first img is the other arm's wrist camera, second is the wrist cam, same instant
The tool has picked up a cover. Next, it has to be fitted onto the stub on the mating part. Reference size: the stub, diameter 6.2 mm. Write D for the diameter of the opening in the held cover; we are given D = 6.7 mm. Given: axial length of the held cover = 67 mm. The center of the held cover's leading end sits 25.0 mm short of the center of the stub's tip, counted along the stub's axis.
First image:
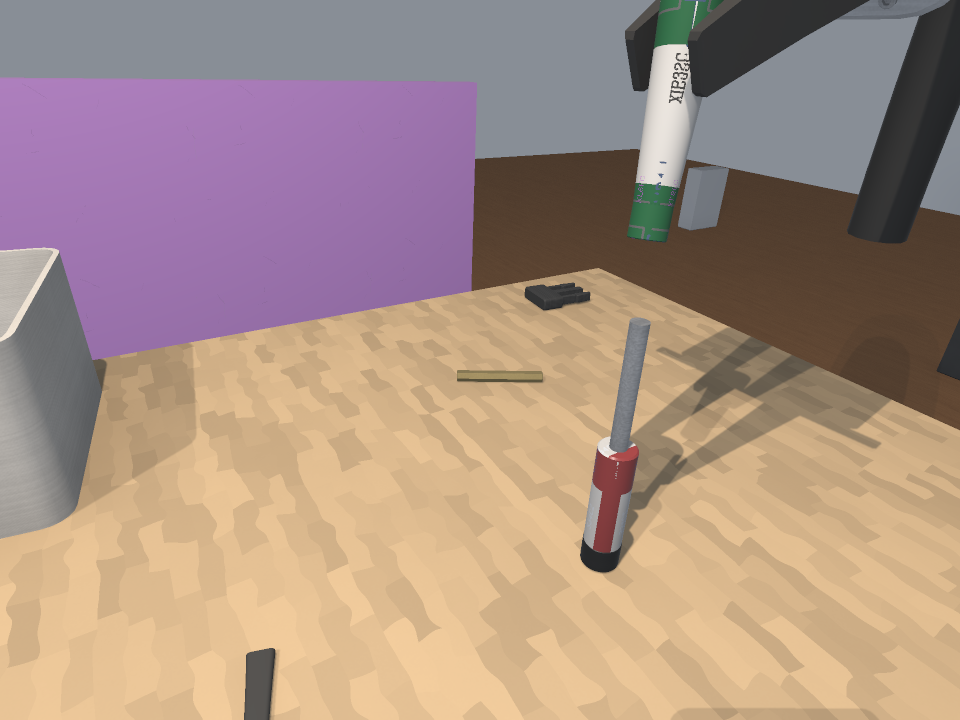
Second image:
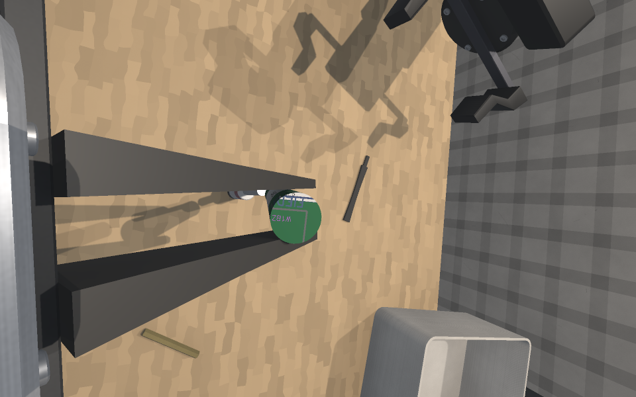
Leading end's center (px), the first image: (646, 239)
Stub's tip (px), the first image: (640, 321)
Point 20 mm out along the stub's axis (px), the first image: (651, 258)
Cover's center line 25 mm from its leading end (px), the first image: (664, 147)
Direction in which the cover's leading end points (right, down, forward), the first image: [-0.12, 0.95, 0.28]
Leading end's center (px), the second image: (275, 194)
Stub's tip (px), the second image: (262, 190)
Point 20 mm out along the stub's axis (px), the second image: (271, 190)
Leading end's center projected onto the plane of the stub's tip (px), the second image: (263, 194)
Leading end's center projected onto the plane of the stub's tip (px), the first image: (633, 319)
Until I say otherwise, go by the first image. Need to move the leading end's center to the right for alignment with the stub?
Yes
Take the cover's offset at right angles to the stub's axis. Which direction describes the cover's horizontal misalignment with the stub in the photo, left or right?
Left
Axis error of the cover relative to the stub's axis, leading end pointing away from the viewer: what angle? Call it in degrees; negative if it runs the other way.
-12.5
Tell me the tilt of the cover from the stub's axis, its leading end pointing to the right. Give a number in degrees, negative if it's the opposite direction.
-1.5
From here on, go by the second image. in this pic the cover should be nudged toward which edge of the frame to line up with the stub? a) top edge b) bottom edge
a
